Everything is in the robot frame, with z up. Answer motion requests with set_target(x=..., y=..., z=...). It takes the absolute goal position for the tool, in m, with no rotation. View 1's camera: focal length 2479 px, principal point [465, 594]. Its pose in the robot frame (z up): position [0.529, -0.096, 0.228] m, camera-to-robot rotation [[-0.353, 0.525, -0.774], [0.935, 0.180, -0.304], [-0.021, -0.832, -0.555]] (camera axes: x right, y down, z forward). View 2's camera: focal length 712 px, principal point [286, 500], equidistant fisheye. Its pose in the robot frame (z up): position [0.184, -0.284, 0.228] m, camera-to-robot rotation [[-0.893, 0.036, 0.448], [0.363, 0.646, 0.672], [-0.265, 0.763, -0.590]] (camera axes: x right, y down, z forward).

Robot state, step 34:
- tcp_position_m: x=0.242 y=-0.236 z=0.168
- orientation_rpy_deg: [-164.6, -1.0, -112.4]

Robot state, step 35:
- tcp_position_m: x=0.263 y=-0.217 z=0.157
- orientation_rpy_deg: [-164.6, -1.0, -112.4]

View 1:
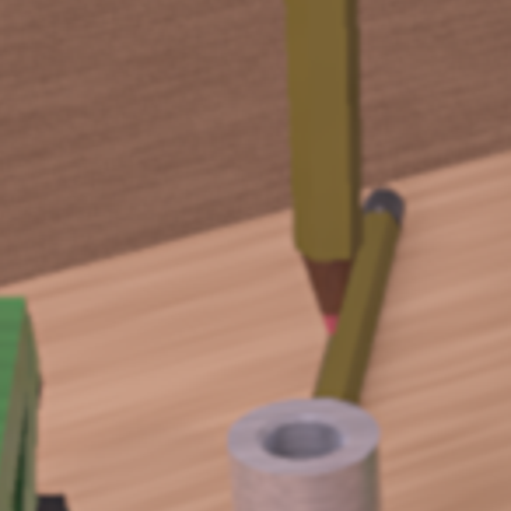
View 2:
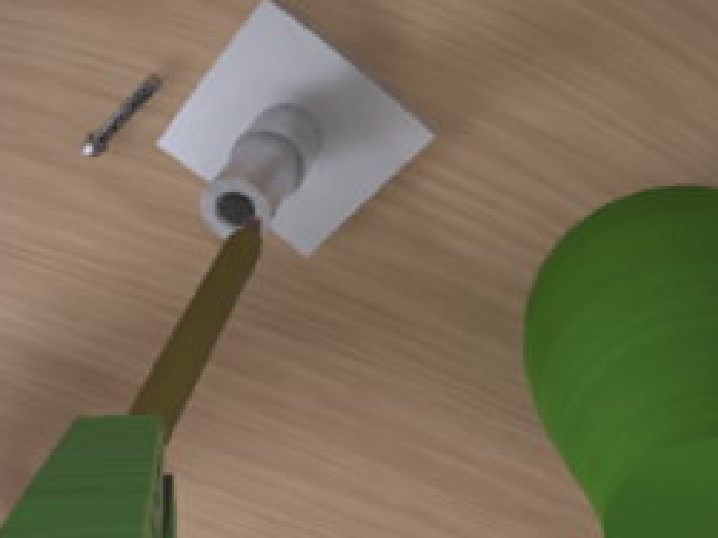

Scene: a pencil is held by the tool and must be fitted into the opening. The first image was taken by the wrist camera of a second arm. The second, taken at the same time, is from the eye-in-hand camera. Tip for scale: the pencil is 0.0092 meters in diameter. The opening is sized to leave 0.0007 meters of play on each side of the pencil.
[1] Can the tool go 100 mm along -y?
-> set_target(x=0.263, y=-0.317, z=0.157)
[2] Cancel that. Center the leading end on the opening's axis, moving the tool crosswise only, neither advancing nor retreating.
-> set_target(x=0.274, y=-0.217, z=0.157)
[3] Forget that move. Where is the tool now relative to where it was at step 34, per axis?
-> x=0.021 y=0.019 z=-0.011
